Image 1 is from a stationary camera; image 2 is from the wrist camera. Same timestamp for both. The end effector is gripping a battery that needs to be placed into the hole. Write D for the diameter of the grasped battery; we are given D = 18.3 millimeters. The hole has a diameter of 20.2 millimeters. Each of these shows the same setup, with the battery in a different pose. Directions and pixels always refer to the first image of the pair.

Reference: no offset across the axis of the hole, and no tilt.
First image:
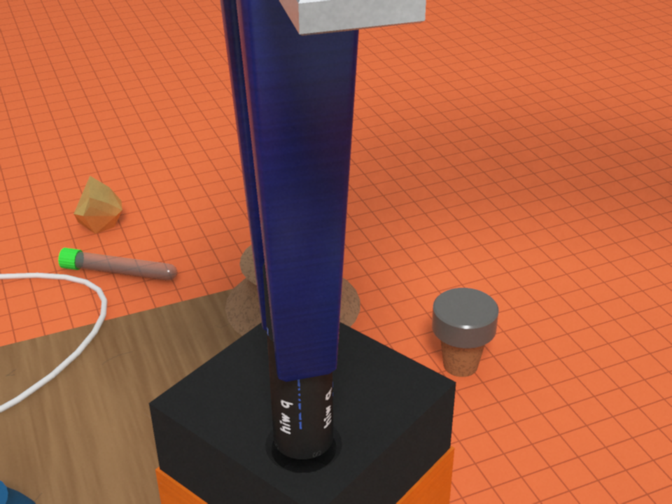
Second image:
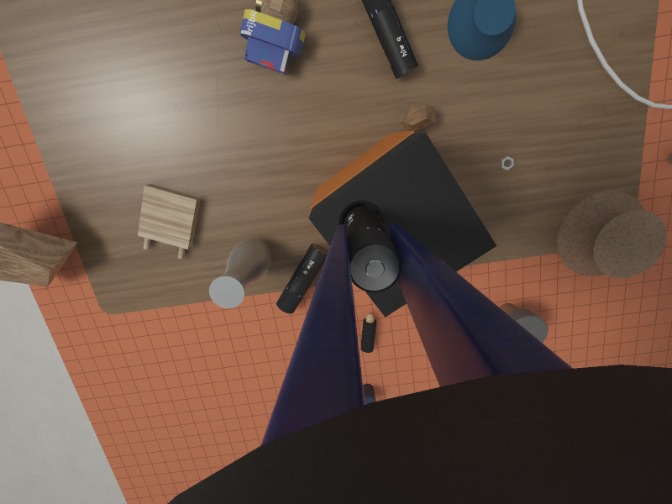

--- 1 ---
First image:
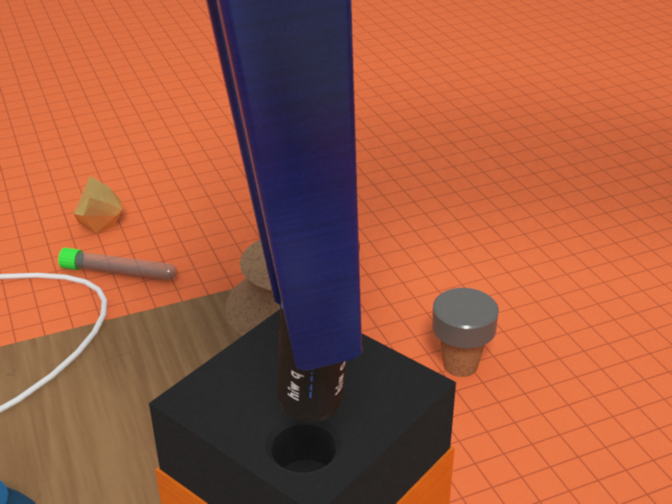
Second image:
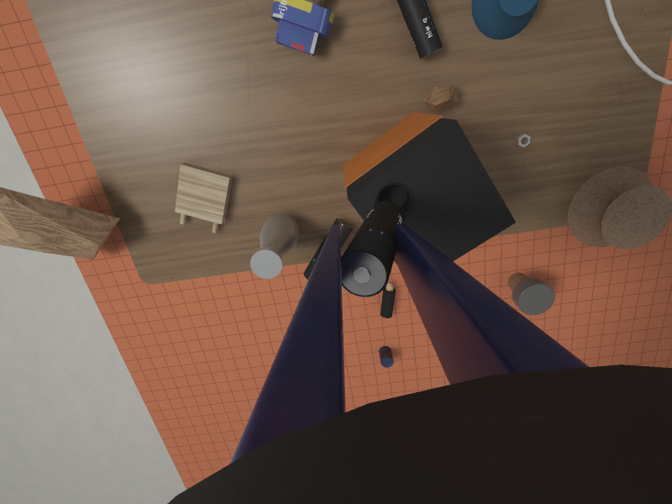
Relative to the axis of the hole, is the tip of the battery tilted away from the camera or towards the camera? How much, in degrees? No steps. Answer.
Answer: 14 degrees away

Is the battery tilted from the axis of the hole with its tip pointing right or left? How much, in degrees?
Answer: 3 degrees left

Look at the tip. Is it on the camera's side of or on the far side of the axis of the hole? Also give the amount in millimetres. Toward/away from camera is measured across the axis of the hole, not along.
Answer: 8 mm to the camera's side

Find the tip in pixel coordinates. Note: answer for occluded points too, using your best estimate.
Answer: (310, 395)

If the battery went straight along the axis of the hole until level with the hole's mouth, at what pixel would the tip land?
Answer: (312, 463)

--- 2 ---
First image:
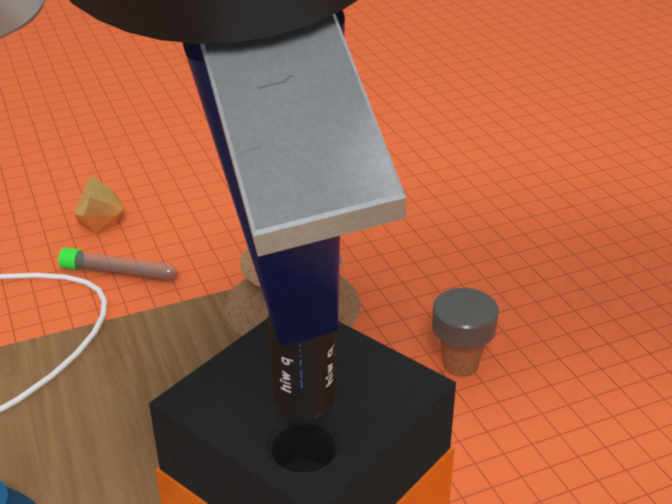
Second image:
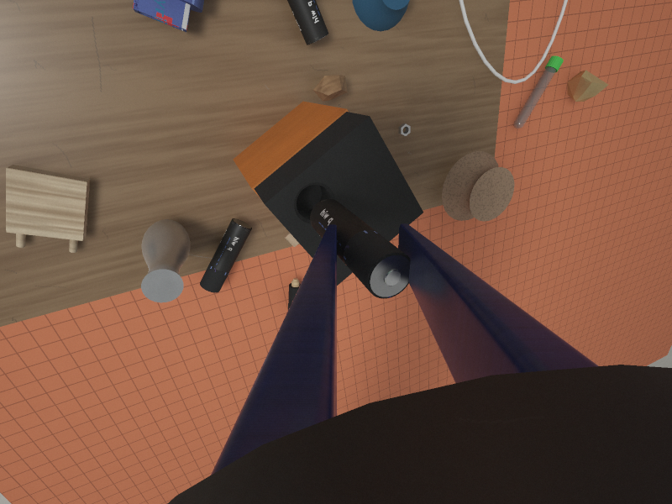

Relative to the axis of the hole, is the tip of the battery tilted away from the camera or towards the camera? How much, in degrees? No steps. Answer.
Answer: 0 degrees

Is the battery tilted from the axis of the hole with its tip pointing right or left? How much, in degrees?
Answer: 0 degrees

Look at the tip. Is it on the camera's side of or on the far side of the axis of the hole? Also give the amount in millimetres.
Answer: 0 mm

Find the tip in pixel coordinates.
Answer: (304, 398)

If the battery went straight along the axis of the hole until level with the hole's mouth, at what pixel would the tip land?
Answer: (306, 443)
